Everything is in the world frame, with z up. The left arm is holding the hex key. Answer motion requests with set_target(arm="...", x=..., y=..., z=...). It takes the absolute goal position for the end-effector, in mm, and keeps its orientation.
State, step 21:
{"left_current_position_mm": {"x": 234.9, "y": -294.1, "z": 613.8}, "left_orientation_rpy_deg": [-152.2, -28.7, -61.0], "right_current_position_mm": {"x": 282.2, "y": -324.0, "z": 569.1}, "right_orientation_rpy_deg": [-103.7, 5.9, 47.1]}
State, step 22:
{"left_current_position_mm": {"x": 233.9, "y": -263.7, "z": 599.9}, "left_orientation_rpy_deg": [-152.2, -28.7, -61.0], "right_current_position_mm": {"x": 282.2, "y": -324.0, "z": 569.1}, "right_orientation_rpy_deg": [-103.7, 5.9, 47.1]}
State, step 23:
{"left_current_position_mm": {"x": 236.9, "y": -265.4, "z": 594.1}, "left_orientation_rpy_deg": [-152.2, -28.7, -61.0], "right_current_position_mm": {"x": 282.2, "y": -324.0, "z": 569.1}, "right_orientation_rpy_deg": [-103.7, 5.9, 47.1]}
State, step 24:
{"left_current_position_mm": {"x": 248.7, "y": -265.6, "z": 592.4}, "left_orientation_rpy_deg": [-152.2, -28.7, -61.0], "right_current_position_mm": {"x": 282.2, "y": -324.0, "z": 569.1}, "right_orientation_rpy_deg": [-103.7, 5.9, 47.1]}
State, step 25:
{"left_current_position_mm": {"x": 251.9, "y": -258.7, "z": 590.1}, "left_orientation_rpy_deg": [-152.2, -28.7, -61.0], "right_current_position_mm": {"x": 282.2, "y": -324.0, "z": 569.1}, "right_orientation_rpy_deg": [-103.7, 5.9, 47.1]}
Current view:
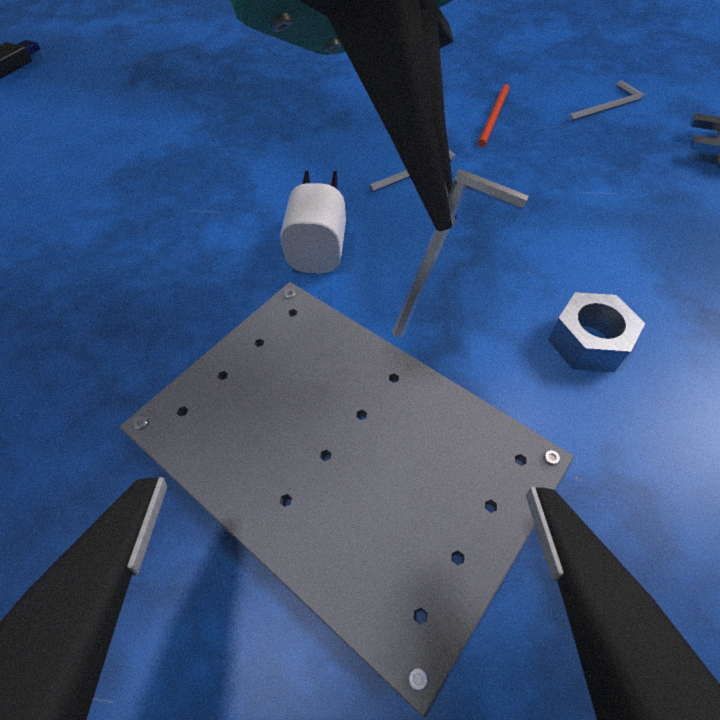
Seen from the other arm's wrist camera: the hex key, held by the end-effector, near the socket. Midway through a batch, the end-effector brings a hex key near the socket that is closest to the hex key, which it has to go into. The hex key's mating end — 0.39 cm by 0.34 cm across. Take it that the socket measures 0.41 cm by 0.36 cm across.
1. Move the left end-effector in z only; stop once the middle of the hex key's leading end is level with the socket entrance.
set_target(arm="left", x=251.9, y=-258.7, z=568.3)
